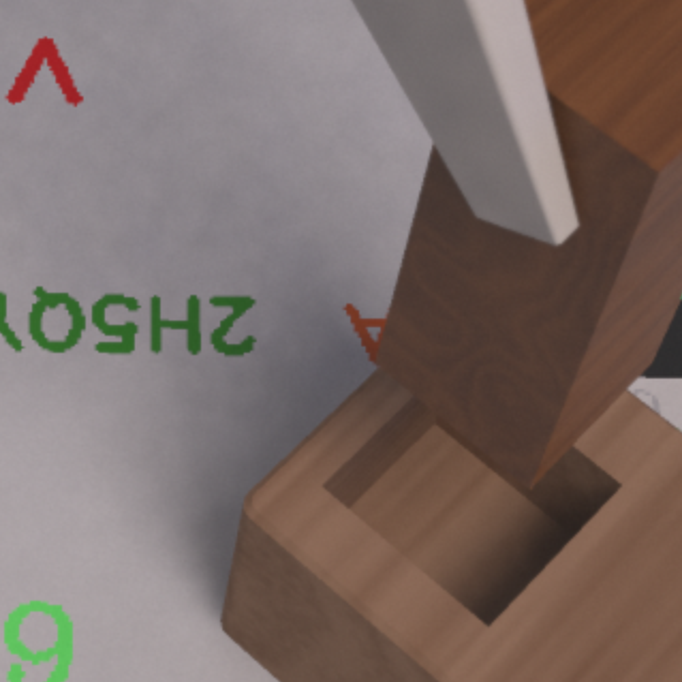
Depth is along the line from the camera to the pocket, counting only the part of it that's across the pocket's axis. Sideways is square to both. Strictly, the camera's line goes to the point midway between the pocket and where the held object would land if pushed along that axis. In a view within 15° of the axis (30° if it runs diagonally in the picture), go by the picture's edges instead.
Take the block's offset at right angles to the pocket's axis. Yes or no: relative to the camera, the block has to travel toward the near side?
No
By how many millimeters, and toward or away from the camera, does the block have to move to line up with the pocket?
1.3 mm away from the camera.
